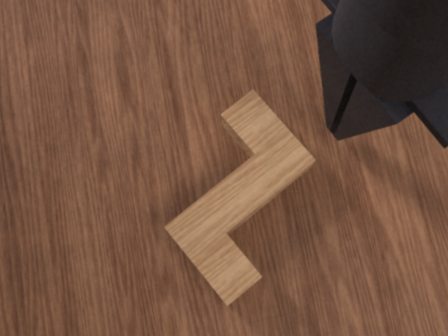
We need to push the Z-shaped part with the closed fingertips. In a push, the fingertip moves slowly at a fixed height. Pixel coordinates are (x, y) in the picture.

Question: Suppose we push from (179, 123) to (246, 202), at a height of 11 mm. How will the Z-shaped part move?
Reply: It slides along with almost no turn.
